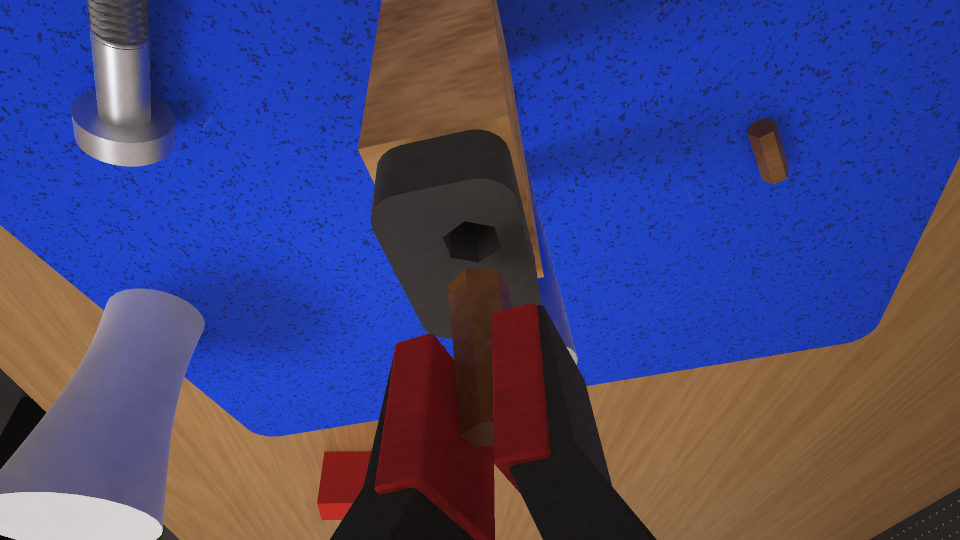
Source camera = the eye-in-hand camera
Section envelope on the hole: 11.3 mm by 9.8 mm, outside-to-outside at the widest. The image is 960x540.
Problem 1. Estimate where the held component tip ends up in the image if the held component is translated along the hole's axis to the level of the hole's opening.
[476, 255]

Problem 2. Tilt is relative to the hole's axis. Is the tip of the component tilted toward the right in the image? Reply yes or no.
no

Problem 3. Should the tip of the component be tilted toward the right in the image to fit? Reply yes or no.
yes

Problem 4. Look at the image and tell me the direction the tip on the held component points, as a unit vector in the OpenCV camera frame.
[-0.11, -0.80, 0.60]

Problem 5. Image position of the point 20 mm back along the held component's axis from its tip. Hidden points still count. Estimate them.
[490, 384]

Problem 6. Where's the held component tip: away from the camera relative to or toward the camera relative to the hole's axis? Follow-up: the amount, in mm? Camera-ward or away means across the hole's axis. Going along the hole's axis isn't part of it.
Away, 4 mm

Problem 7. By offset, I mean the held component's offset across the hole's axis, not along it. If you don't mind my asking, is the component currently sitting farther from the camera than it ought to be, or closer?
farther

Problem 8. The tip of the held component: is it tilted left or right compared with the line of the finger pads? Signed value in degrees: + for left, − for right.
+2

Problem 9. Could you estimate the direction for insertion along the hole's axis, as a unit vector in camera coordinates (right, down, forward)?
[-0.05, -0.74, 0.67]

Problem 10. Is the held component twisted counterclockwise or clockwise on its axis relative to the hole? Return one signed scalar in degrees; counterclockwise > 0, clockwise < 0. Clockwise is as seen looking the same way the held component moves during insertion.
+11

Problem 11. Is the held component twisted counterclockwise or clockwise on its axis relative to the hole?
Counterclockwise

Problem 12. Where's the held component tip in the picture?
[478, 284]

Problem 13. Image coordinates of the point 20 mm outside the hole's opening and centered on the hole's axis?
[476, 329]

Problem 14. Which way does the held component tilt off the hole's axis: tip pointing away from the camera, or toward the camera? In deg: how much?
Toward, 5°

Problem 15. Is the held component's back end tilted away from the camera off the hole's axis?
Yes

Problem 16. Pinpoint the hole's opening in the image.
[472, 242]
